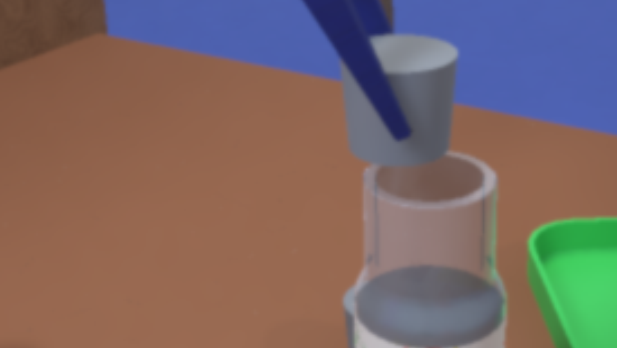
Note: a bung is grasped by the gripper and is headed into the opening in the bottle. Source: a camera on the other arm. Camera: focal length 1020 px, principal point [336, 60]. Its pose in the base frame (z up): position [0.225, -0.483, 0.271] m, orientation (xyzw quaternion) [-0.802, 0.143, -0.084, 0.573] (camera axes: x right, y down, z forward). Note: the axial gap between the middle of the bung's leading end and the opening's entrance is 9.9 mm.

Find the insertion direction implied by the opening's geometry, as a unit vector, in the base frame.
[0.00, 0.00, -1.00]
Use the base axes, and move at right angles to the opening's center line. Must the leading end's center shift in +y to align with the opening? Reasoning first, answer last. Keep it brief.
Move right ≈ 9.1 mm, along [0.92, -0.39, 0.00]
Move away from the camera ≈ -0.6 mm, along [0.39, 0.92, 0.00]
y: 9.1 × -0.39 + -0.6 × 0.92 = -4.1 mm
Final answer: No
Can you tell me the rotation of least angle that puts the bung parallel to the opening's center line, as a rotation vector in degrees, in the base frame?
[0, 0, 0]
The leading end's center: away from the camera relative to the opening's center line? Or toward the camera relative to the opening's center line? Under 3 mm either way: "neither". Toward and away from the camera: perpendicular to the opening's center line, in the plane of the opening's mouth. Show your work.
Leading end at [399, 145], opening at [429, 176]
Gap along the axis ≈ 9.9 mm
Pushed straight in, it lands at [399, 175]
Its miss has a component of 0.9 px away from the camera
Scale that way ≈ 1.45 px/mm
Offset = 0.9 / 1.45 = 0.6 mm
Final answer: neither
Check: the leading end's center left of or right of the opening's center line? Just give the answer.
Left
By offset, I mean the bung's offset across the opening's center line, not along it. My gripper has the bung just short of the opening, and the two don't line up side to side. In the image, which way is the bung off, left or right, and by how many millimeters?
Left, 9.1 mm
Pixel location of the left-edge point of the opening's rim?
[374, 176]
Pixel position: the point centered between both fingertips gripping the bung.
[406, 112]
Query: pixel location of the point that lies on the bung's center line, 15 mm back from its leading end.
[398, 98]
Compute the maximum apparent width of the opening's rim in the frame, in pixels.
110
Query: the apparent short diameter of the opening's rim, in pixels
48
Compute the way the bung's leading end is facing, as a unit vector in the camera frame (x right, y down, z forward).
[0.03, 0.94, 0.33]
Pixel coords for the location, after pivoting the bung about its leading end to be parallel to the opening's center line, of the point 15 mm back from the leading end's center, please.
[398, 98]
